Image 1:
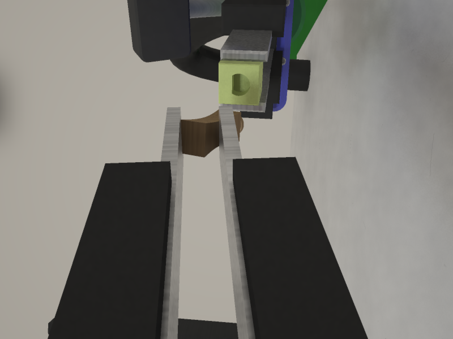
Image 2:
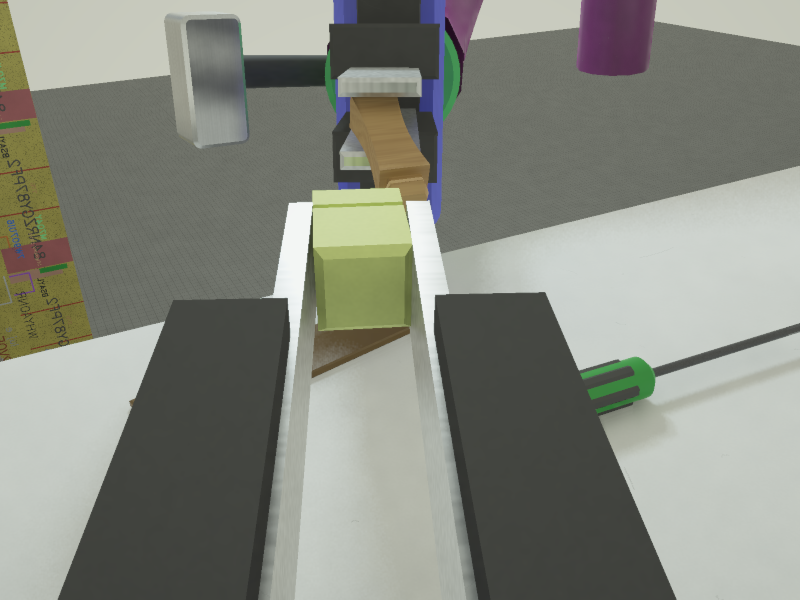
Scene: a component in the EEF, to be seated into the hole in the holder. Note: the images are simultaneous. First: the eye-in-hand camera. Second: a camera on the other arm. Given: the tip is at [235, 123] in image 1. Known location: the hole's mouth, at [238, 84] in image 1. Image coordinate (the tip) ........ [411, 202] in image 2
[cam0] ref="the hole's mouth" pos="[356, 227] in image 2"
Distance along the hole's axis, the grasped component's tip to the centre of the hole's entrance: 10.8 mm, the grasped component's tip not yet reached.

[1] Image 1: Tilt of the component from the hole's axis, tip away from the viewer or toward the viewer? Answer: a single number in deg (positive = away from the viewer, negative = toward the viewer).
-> 4

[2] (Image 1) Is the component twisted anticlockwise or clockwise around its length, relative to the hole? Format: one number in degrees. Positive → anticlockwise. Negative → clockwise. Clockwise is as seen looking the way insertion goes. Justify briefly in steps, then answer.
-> Across its tip, its midline runs from [234, 131] to [235, 114]
Matched to the hole, that would run from [234, 131] to [235, 114]
So it's rolled about 0°
Final answer: 0

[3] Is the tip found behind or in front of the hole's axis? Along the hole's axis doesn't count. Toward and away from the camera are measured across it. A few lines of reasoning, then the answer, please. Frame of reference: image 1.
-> Image 1: tip at [235, 123], hole at [238, 84]
Image 2: tip at [411, 202], hole at [356, 227]
Let g be the gap along the axis, d the offset away from image 1's camera, and s the offset to the right in image 1
s ≈ 3.8 mm
In image 1 it looks 13.3 mm out along the axis: 0.28 g + 0.96 d - 0.04 s = 13.3
In image 2 it looks 3.7 mm out along the axis: 0.44 g + 0.21 d - 0.87 s = 3.7
Solving: g = 10.7 mm, d = 10.9 mm
Final answer: behind

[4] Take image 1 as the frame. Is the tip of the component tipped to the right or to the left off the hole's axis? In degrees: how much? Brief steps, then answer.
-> Tip at [235, 123]
30 mm back along its center line: [196, 137]
If it were straight, that would be at [224, 156]
The difference has a component of 33.0 px to the left
At about 3.25 px/mm, that's 33.0 / 3.25 = 10.2 mm
Its back end leans asin(10.2 / 30) = 20° that way, so its tip points to the right
Final answer: 20° right
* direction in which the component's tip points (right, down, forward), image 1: [0.42, -0.24, 0.87]
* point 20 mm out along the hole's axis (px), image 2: [351, 185]
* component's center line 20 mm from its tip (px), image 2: [386, 141]
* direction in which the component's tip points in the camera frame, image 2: [0.26, 0.74, -0.62]
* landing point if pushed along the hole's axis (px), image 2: [417, 225]
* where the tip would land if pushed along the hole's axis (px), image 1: [238, 113]

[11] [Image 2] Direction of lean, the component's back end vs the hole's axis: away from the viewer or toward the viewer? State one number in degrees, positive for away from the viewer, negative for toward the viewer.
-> -19
